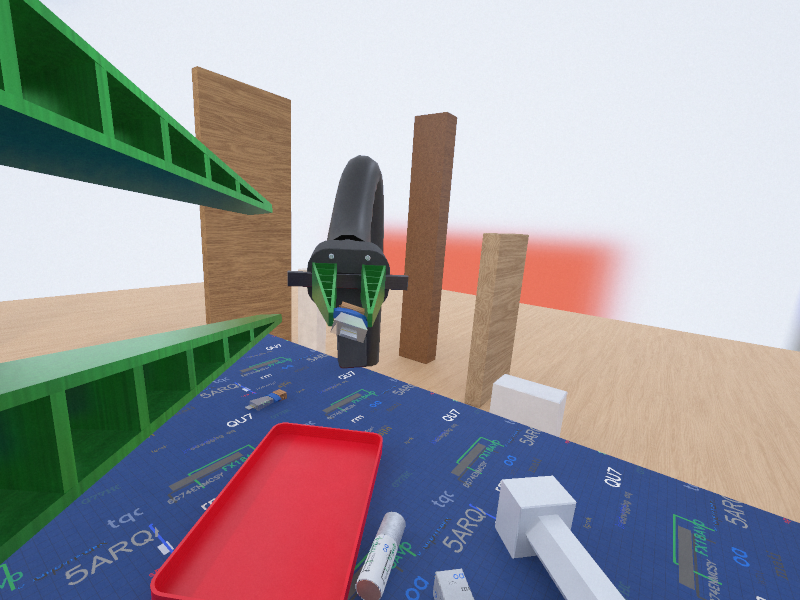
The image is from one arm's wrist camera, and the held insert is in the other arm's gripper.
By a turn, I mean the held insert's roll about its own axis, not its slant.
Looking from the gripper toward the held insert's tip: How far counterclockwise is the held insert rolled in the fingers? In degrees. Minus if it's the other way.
17
